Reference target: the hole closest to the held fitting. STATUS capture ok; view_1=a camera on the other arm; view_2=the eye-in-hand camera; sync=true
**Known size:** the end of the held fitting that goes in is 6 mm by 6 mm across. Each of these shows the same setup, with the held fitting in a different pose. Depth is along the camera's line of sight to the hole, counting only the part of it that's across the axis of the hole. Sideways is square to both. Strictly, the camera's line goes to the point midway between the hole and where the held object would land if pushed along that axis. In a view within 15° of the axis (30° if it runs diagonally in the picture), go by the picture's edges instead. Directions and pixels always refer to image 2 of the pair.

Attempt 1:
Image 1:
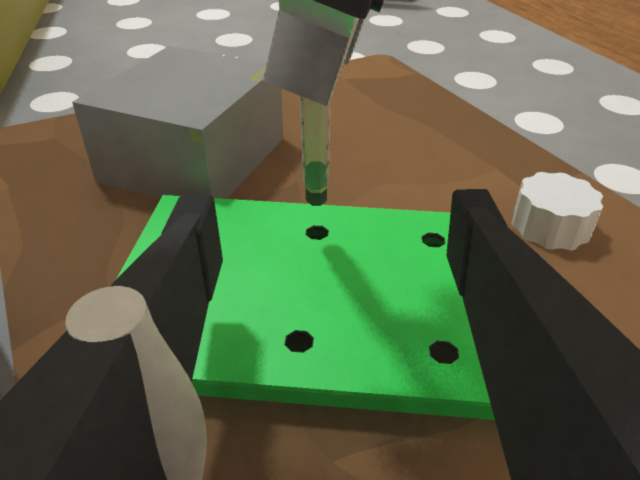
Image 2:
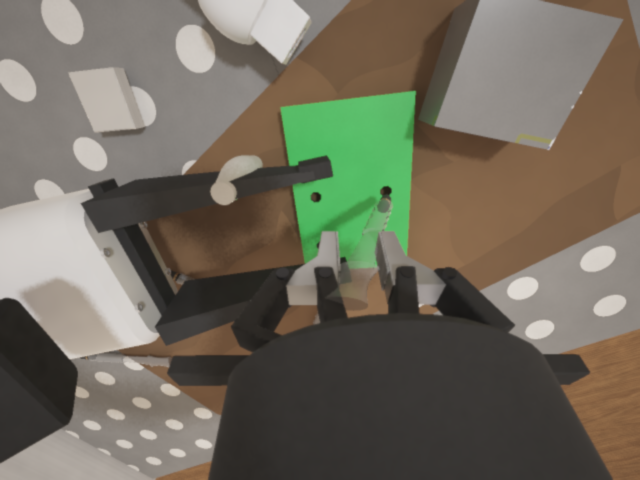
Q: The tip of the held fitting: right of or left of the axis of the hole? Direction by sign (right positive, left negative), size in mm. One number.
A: -1.7

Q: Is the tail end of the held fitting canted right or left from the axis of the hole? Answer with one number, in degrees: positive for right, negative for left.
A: -15.9
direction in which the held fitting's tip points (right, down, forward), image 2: [0.34, -0.51, 0.79]

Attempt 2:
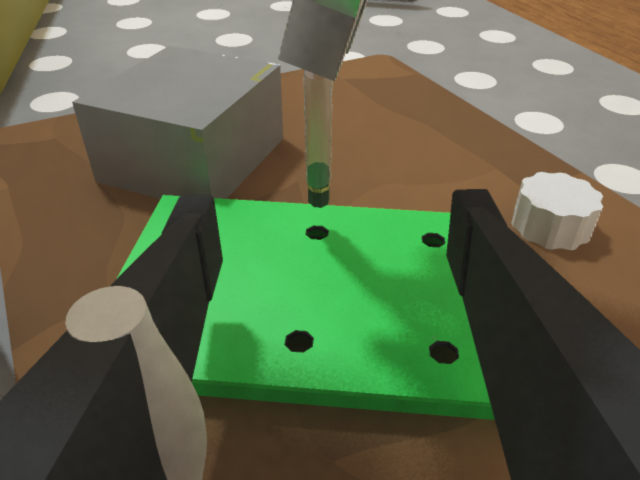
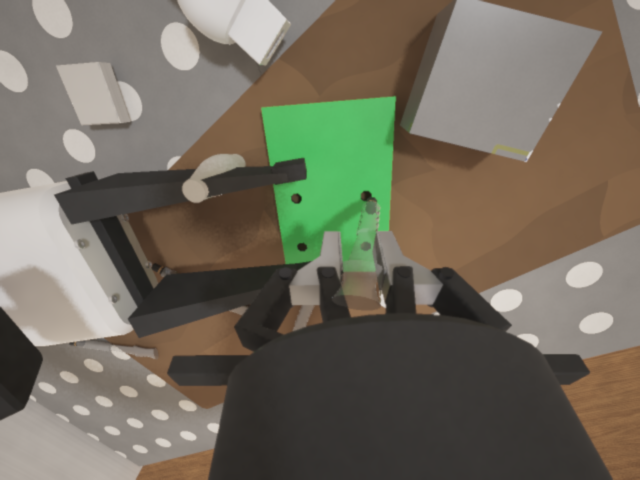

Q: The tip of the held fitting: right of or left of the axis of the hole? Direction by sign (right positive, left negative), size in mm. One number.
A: 3.0

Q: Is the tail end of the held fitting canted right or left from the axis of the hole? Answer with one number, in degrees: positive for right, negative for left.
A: -6.4
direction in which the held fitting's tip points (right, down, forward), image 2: [0.22, -0.49, 0.84]

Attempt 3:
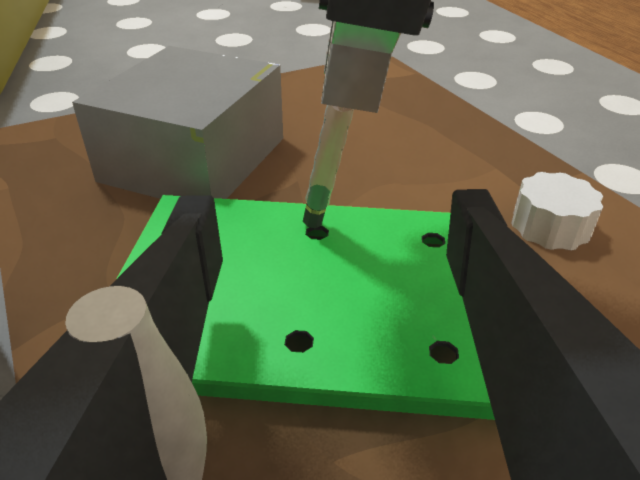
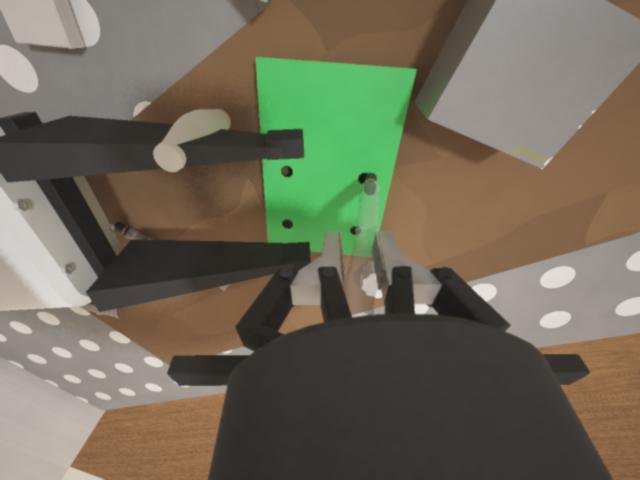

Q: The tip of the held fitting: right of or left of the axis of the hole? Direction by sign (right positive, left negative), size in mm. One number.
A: 3.8

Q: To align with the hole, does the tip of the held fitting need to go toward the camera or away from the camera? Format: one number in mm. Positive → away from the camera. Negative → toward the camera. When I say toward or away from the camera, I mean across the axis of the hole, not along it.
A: 0.8

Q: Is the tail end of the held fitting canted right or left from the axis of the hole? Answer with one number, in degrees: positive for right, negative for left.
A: -7.9
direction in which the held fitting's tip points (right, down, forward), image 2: [0.18, -0.74, 0.65]

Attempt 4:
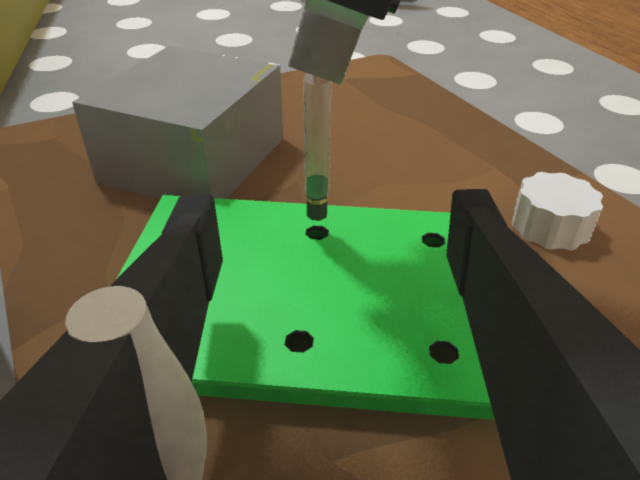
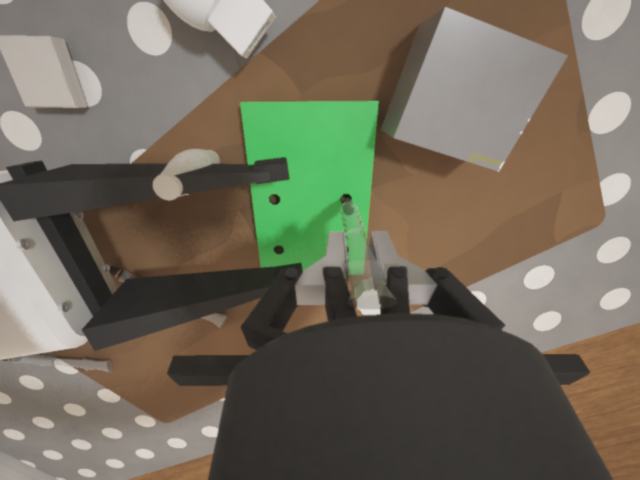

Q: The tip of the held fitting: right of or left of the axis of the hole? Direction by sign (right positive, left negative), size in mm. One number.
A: 0.0

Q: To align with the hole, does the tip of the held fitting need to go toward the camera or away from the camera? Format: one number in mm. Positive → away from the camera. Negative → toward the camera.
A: 0.0

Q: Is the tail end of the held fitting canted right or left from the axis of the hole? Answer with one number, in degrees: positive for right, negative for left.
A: 0.0
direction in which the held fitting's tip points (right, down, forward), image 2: [0.00, -0.49, 0.87]
